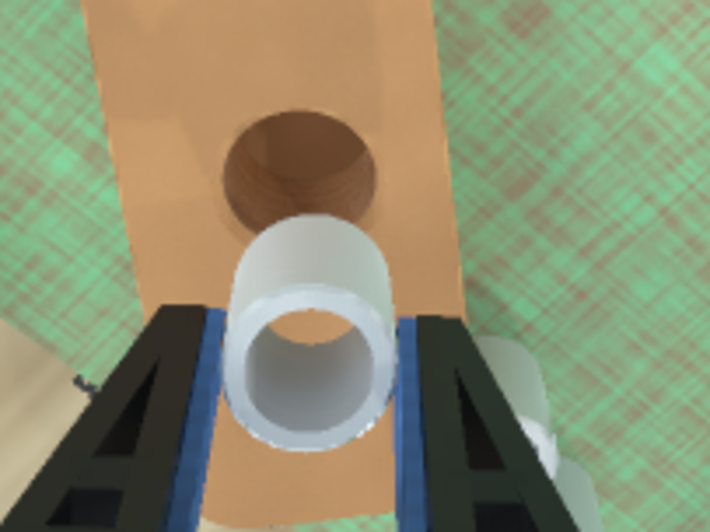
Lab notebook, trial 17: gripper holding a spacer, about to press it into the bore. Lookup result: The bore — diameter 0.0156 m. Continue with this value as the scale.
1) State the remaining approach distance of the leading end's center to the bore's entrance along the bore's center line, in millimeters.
11.1 mm

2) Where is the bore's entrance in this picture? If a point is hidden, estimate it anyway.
[299, 185]

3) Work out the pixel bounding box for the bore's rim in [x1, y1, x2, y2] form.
[221, 115, 376, 252]

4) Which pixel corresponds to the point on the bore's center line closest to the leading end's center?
[292, 248]

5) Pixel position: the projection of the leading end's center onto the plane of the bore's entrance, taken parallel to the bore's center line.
[316, 223]

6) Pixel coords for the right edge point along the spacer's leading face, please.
[389, 294]

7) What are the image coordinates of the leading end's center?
[312, 289]

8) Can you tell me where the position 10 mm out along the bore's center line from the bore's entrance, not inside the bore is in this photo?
[293, 242]

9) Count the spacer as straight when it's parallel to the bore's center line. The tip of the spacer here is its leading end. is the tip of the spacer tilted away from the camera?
yes

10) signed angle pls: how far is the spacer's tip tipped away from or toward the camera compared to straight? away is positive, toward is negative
+10°

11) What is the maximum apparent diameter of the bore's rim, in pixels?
155 px

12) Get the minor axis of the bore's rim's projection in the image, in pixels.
136 px

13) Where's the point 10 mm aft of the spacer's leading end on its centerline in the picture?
[310, 342]

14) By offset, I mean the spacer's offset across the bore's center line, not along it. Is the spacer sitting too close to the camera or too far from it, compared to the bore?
Too far

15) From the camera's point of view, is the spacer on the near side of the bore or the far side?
The far side.

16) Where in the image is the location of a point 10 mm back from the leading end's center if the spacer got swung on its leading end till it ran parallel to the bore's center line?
[307, 361]

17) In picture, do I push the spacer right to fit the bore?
No

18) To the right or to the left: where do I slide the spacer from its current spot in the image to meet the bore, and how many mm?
To the left, 2.1 mm
